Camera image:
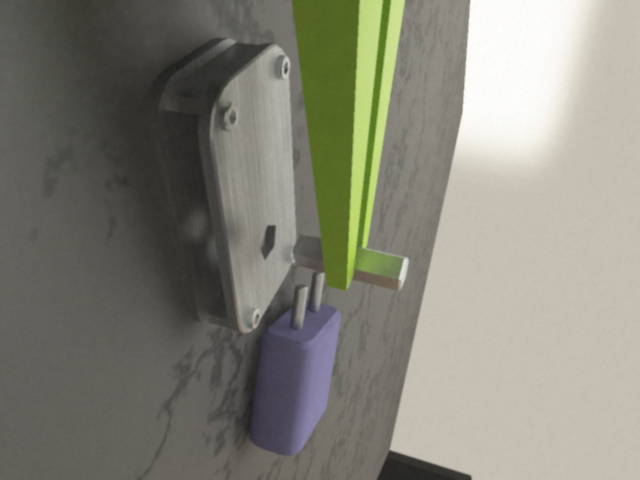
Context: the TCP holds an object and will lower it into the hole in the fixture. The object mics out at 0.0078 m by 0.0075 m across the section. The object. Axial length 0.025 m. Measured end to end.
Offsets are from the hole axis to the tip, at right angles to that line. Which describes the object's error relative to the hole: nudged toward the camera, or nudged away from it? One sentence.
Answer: It's nudged toward the camera.
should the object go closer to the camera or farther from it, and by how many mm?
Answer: farther from the camera, 2.3 mm
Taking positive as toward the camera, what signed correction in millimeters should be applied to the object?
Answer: -2.3 mm
